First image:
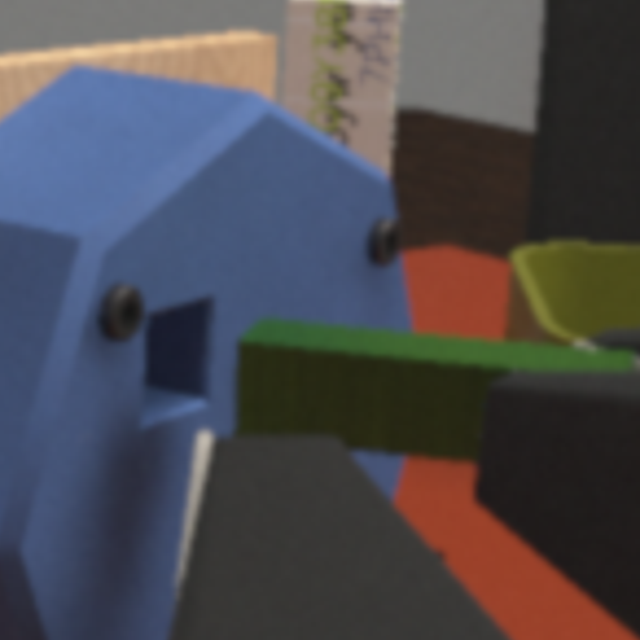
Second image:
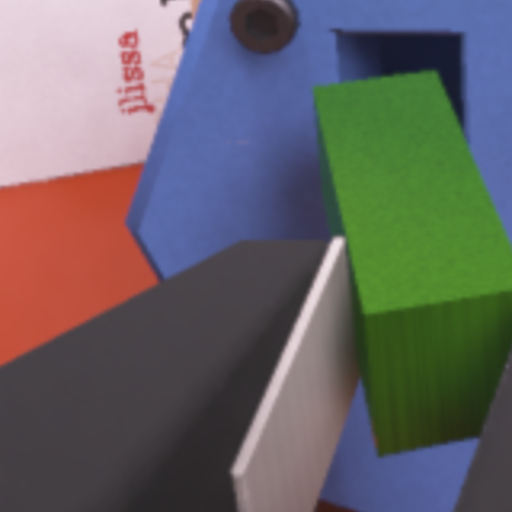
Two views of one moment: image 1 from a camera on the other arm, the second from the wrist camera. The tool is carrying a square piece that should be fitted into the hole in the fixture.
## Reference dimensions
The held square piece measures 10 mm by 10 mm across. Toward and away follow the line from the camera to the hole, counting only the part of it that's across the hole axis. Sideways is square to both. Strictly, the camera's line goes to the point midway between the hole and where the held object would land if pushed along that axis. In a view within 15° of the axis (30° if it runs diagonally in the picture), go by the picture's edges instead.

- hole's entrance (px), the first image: (178, 360)
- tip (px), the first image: (247, 376)
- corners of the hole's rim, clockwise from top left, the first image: (149, 317), (211, 300), (206, 401), (144, 422)
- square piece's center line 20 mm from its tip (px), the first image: (444, 396)
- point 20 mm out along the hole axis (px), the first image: (344, 398)
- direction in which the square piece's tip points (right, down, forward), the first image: [-0.98, -0.07, 0.19]
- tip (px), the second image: (379, 134)
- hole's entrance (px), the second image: (399, 93)
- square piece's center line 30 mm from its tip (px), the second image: (433, 308)
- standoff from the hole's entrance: 8.6 mm
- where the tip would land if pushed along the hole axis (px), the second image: (400, 93)
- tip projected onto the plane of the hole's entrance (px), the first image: (178, 360)
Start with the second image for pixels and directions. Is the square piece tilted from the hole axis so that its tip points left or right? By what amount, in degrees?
left, 16 degrees
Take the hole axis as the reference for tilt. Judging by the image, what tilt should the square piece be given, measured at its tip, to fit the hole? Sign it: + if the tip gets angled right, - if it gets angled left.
16°
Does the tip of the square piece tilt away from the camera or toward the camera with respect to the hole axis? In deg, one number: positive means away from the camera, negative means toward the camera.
10
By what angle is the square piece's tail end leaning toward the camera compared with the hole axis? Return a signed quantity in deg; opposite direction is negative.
10
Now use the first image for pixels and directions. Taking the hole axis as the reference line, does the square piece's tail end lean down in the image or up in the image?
up
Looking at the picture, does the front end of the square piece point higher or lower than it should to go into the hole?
lower
